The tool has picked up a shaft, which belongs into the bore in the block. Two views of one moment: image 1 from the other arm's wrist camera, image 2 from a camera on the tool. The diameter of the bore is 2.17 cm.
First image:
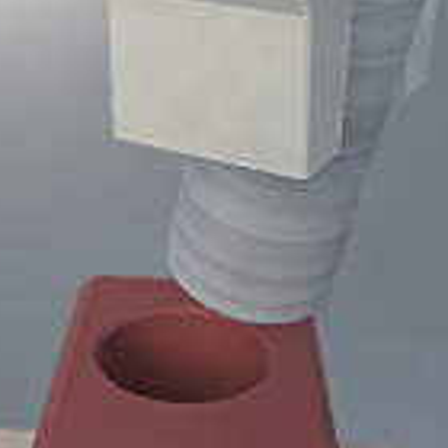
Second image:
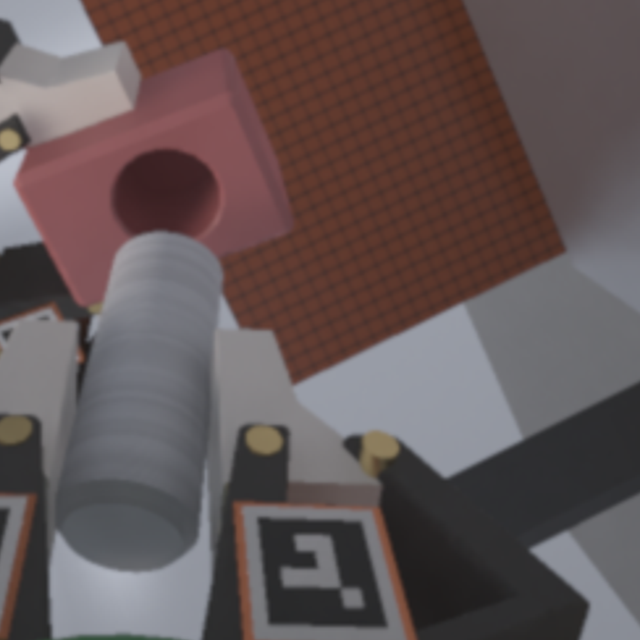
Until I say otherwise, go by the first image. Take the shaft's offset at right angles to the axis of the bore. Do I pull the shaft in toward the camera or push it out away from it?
Push it out away from the camera, 2.3 mm.

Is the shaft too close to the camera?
Yes.

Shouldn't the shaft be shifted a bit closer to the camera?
No

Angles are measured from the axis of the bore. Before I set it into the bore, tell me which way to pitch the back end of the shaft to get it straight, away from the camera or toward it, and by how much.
Away from the camera by 11°

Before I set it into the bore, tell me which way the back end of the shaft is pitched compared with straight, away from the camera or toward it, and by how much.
Toward the camera by 11°

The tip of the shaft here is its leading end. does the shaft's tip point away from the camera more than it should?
yes

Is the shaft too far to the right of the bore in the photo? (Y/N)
Y

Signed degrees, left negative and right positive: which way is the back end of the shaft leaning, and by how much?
+9°

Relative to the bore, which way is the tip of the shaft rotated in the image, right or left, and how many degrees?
Left, 9 degrees

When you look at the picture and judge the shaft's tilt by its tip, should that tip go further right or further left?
The tip should go further right.
